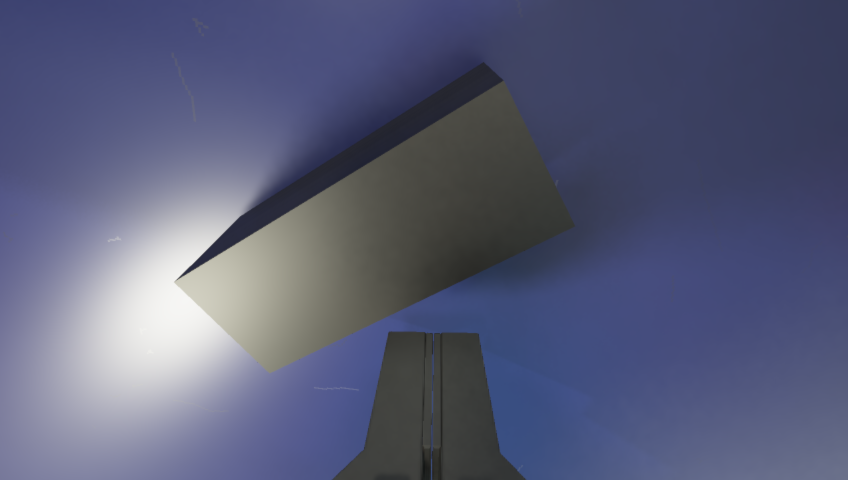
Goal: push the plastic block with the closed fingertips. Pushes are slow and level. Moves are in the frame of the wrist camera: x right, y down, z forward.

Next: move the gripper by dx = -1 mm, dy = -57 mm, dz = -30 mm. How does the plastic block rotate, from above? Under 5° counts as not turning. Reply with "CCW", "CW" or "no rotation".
CCW
